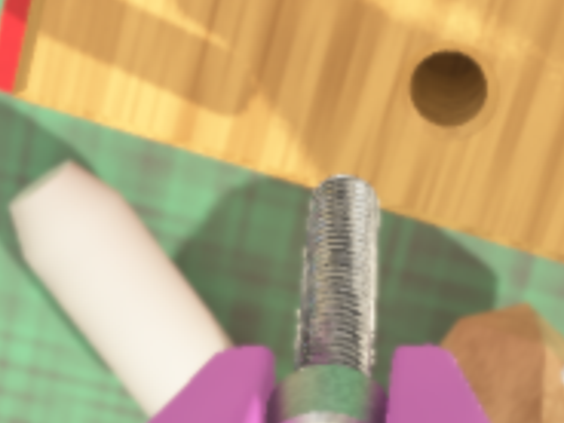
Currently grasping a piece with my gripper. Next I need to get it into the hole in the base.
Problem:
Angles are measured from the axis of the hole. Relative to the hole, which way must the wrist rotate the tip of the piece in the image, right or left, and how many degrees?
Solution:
Right, 3 degrees
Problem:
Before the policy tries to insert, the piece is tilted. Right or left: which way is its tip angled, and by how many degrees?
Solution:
Left, 3 degrees
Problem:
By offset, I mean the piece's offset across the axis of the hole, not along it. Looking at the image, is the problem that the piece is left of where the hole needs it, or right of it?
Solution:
It's left of it.
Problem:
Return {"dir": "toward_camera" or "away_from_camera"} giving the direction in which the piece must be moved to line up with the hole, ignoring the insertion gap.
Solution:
{"dir": "toward_camera"}
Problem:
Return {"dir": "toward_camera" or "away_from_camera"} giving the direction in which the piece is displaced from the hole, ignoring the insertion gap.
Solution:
{"dir": "away_from_camera"}
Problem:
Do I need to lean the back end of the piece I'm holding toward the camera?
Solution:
Yes.
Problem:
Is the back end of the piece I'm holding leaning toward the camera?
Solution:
No.
